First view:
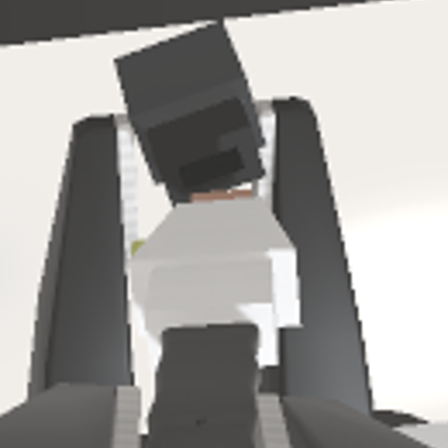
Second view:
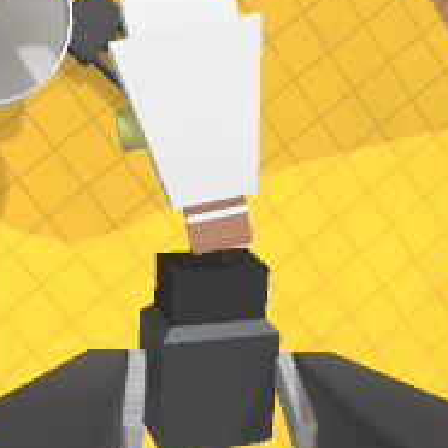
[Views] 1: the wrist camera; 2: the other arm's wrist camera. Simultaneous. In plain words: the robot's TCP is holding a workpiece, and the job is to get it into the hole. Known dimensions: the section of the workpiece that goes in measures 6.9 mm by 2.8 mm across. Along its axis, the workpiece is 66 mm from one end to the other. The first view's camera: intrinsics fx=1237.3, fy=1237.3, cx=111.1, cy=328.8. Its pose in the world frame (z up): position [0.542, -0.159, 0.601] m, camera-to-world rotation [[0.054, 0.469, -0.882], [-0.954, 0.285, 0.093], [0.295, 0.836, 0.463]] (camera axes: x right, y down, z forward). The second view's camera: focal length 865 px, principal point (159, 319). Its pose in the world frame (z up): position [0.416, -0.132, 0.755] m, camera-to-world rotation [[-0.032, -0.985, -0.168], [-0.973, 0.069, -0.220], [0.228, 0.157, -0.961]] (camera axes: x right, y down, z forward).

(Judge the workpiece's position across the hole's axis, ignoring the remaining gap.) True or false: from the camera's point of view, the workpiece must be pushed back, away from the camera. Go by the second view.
True

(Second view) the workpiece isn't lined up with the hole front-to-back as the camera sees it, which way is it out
forward, toward the camera

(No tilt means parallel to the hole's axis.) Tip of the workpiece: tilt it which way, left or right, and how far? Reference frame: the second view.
14° to the left

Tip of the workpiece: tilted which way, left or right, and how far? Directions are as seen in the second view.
14° to the right

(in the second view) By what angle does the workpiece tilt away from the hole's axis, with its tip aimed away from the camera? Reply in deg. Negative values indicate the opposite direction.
-12

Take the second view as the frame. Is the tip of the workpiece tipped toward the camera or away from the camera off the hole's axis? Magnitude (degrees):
12 deg toward

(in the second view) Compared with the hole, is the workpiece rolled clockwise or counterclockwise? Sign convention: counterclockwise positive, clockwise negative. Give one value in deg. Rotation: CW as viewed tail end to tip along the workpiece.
-11

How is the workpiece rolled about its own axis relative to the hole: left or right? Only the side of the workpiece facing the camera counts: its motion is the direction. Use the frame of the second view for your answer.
left

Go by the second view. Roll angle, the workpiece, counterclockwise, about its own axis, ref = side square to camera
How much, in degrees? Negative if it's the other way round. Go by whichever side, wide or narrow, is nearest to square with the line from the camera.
7

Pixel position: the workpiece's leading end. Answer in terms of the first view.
(222, 201)

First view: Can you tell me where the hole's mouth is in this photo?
(211, 168)

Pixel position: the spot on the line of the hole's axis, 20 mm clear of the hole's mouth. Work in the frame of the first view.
(246, 272)

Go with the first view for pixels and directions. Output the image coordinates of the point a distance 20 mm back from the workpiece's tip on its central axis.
(216, 275)

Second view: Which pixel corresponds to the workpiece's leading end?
(222, 248)

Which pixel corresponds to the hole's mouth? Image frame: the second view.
(211, 260)

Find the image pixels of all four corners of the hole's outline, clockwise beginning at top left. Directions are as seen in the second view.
(177, 257), (236, 253), (245, 262), (186, 266)

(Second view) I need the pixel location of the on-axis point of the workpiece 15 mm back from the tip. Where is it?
(197, 117)

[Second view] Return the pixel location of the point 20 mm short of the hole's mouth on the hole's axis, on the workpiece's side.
(220, 89)

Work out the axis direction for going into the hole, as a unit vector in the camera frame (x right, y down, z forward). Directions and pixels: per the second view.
[-0.03, 0.92, 0.39]

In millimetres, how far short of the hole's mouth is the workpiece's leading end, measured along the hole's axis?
2.5 mm

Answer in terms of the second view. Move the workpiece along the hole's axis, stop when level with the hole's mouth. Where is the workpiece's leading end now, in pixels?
(220, 269)

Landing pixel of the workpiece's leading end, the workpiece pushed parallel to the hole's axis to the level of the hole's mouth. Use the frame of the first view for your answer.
(218, 189)

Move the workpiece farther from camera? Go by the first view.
No

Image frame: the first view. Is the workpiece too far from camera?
Yes
